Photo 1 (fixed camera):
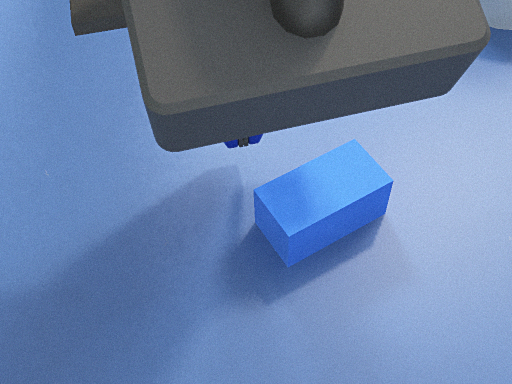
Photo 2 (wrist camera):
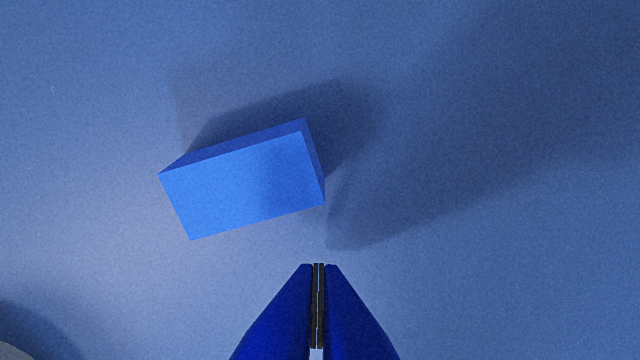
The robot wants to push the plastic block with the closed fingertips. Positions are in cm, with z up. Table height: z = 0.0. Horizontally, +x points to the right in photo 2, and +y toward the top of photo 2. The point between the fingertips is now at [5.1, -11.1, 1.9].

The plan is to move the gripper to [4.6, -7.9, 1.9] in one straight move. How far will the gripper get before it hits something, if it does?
About 2.5 cm

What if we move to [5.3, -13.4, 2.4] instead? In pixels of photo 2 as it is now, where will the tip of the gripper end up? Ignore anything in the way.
[324, 334]

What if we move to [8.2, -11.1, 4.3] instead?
[409, 325]
